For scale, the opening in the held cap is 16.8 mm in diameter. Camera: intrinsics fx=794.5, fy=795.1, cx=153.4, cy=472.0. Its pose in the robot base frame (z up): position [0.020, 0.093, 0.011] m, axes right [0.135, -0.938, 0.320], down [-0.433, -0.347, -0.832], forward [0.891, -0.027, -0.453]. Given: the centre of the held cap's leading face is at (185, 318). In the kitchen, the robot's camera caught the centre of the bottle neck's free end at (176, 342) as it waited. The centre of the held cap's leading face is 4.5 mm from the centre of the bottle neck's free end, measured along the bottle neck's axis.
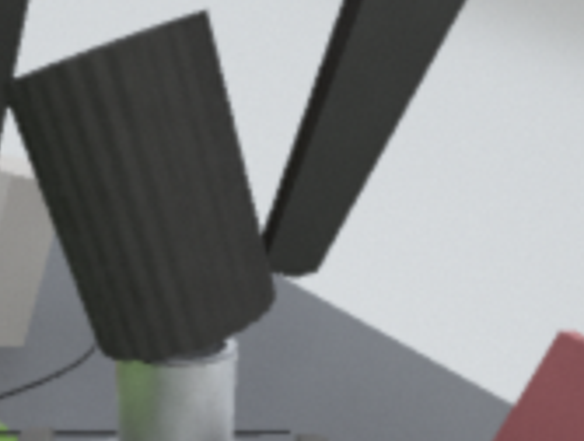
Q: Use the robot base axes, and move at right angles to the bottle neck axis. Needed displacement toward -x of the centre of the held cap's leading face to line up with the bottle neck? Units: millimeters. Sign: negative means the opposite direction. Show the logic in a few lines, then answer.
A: Move to the right ≈ -1.0 mm, along [0.10, -0.95, 0.31]
Move away from the viewer ≈ 4.1 mm, along [0.99, 0.11, 0.01]
x: -1.0 × 0.1 + 4.1 × 0.99 = 4.0 mm
Answer: -4.0
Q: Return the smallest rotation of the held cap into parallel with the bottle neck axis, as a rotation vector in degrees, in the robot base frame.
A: [18, 5, -1]
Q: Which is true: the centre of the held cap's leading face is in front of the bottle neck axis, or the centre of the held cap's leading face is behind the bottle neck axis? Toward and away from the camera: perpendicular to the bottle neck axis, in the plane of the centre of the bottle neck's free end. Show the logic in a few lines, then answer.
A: Leading end at (185, 318), bottle neck at (176, 342)
Gap along the axis ≈ 4.5 mm
Pushed straight on, it lands at (184, 353)
Its miss has a component of 11.1 px toward the viewer
Scale that way ≈ 2.72 px/mm
Offset = 11.1 / 2.72 = 4.1 mm
Answer: In front
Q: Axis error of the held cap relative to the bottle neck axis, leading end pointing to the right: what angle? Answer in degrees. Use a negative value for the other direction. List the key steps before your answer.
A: Leading end at (185, 318)
30 mm back along its center line: (103, 48)
If it were straight, that would be at (194, 32)
The difference has a component of 90.8 px to the left
At about 9.81 px/mm, that's 90.8 / 9.81 = 9.3 mm
Its tail end leans asin(9.3 / 30) = 18° that way, so its leading end points to the right
Answer: 18
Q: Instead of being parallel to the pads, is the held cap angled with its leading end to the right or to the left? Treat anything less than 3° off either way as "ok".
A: Right
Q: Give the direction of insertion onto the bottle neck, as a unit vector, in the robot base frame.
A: [0.04, -0.31, -0.95]
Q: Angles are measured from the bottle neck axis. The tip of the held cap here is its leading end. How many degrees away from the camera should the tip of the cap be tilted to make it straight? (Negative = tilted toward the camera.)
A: -3°
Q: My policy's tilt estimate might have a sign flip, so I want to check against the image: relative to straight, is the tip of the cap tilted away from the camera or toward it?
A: The tip is tilted away from the camera.
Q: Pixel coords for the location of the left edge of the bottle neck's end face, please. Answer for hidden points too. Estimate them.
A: (115, 341)
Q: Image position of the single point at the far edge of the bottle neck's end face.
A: (177, 323)
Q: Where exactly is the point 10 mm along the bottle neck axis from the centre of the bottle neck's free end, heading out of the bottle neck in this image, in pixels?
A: (178, 263)
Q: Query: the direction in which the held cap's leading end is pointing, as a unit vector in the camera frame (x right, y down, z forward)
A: [0.30, 0.82, 0.49]
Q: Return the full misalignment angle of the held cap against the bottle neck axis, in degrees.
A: 18°
